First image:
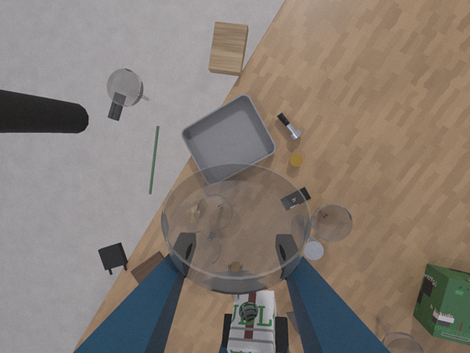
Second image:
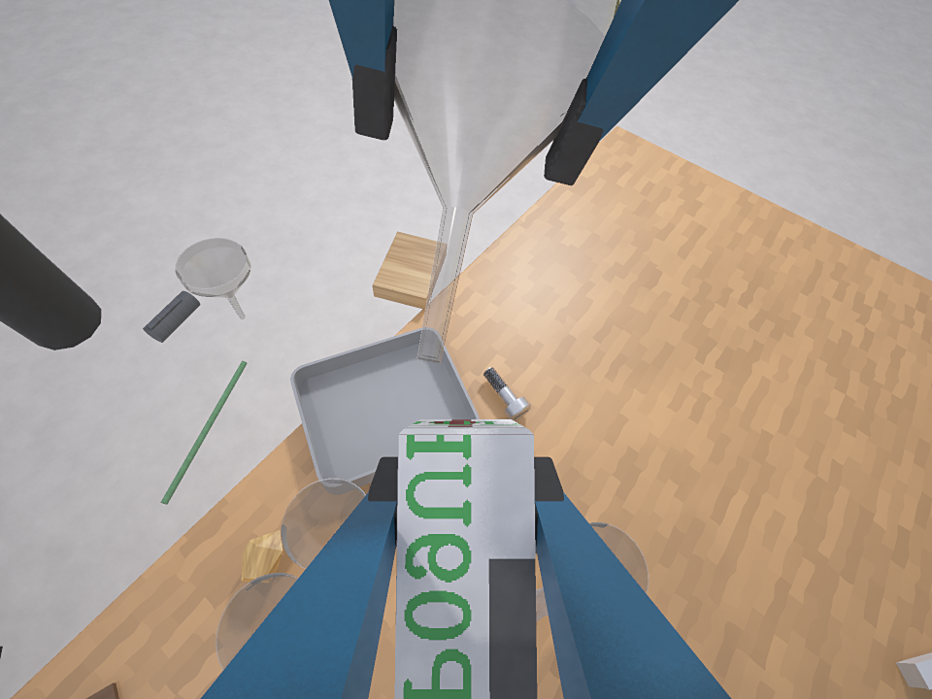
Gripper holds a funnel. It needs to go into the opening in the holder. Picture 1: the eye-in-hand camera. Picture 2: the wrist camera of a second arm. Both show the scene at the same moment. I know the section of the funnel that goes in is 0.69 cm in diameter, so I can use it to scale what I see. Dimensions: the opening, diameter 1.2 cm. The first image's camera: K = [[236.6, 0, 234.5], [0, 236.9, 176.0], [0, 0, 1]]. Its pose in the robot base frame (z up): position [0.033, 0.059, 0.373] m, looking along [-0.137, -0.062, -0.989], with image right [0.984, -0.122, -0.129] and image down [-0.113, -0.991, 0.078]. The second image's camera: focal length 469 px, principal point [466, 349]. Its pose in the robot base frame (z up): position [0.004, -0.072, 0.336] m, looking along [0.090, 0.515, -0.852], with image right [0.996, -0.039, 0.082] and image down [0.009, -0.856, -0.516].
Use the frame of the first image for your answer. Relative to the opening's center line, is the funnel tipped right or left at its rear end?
right
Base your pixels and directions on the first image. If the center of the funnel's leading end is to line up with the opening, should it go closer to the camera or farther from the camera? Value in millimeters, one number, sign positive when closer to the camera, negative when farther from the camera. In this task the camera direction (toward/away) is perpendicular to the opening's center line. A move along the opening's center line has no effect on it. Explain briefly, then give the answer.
The first image: tip at [235, 296], opening at [248, 310]
The second image: tip at [428, 360], opening at [454, 422]
Let g be the gap along the axis, d the offset away from the first image's camera, and s the offset to the right in the first image
s ≈ -5.7 mm
In the first image it looks 8.8 mm out along the axis: 0.52 g + 0.85 d + 0.03 s = 8.8
In the second image it looks 14.2 mm out along the axis: 1.0 g + 0.06 d + 0.02 s = 14.2
Solving: g = 14.2 mm, d = 1.9 mm
So: 1.9
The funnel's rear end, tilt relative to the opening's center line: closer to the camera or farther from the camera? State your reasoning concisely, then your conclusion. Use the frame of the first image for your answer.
If it were straight, the funnel would be seen about 35° from end-on
It's seen about 23° from end-on
Its rear end leans 35 - 23 = 12° closer to the camera, so its tip points farther from the camera
So: closer
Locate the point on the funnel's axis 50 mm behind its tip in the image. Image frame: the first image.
[235, 248]
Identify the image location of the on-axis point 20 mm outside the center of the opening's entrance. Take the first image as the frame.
[243, 290]
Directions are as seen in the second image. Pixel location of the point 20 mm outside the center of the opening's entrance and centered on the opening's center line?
[454, 335]
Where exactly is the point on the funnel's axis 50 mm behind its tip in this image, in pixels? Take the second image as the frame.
[471, 140]
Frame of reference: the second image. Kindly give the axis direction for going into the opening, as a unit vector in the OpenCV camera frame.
[0.00, 1.00, -0.10]
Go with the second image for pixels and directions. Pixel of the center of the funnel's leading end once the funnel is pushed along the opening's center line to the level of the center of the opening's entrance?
[428, 422]
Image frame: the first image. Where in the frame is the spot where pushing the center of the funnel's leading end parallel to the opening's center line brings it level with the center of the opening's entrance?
[238, 311]
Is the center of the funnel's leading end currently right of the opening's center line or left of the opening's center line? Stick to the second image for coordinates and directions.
left
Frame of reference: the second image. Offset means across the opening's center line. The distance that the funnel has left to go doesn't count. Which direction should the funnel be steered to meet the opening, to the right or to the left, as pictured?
It should be steered to the right.
